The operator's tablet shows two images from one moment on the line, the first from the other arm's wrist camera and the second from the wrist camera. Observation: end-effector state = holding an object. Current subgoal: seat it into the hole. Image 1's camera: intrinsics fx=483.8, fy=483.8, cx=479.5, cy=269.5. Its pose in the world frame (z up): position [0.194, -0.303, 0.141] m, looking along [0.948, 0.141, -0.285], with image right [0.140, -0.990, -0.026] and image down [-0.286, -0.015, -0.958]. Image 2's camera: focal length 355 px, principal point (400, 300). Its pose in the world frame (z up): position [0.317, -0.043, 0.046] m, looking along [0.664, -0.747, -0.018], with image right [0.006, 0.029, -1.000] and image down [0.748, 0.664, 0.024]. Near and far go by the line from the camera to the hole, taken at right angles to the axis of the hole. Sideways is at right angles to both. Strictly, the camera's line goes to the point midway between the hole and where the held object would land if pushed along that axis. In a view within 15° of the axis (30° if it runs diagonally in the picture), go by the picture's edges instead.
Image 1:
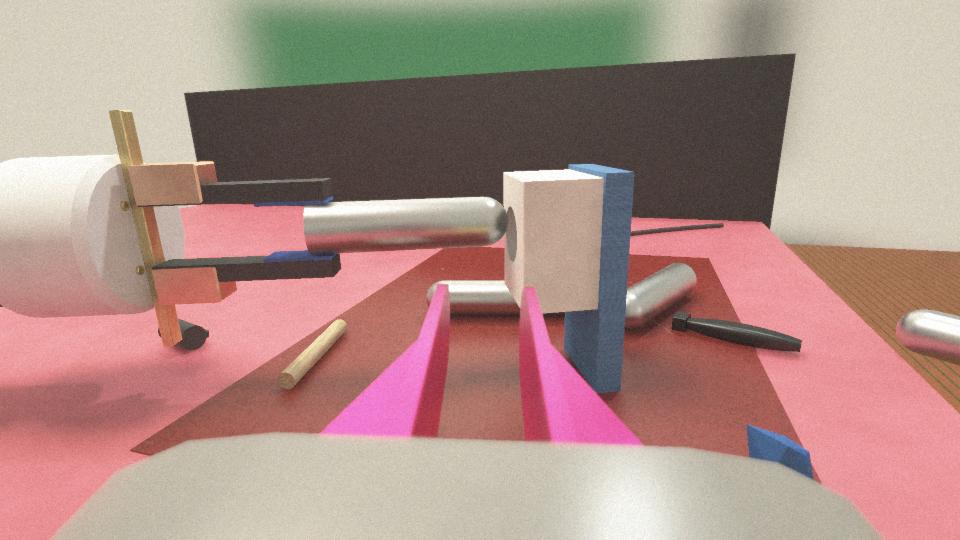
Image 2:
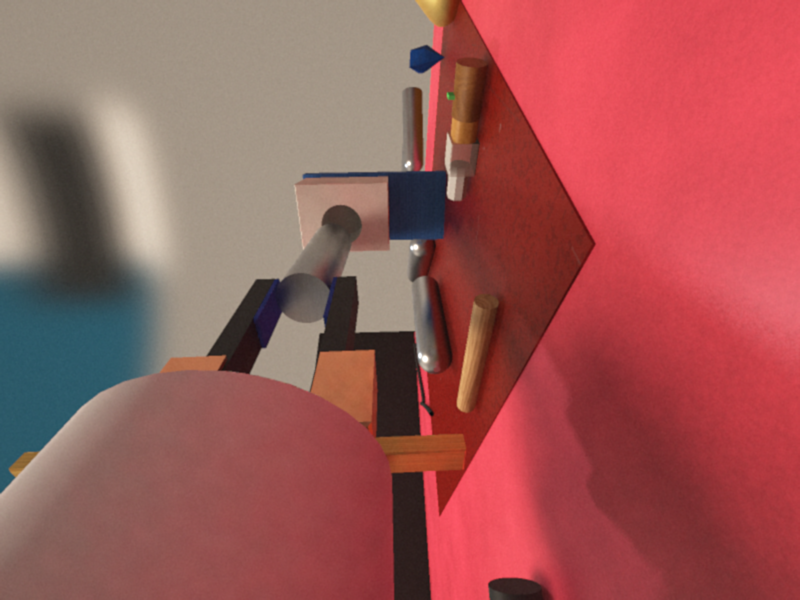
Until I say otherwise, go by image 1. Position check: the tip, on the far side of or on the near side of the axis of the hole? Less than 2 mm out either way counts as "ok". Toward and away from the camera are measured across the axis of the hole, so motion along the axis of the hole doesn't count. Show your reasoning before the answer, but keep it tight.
Image 1: tip at (507, 220), hole at (511, 234)
Image 2: tip at (335, 237), hole at (341, 225)
Let g be the gap along the axis, d the offset away from image 1's camera, and s the offset downward in image 1
s ≈ -7.6 mm
In image 1 it looks 1.7 mm out along the axis: 0.98 g + 0.2 d = 1.7
In image 2 it looks -0.2 mm across the axis (right is positive): 0.68 d + 0.73 s = -0.2
Solving: g = 0.1 mm, d = 7.9 mm
Answer: Far side
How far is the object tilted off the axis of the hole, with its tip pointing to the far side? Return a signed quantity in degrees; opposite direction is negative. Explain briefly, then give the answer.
If it were straight, the object would be seen about 79° from end-on
It's seen about 80° from end-on
Its tail end leans 80 - 79 = 1° to the far side, so its tip points to the near side
Answer: -1
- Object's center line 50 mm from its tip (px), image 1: (417, 224)
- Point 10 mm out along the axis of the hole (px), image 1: (493, 235)
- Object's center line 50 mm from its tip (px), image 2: (323, 259)
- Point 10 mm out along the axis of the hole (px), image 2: (340, 228)
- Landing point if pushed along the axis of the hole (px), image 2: (335, 237)
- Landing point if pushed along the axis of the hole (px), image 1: (507, 220)
